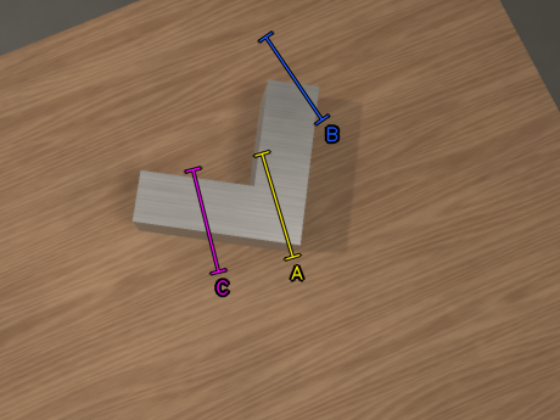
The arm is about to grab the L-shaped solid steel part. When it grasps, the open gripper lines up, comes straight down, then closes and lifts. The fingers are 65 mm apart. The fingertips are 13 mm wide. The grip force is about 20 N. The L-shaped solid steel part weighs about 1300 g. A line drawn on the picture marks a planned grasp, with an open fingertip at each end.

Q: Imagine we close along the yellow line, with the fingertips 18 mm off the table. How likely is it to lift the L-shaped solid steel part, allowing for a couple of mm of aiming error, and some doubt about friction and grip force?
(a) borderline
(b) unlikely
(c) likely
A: b
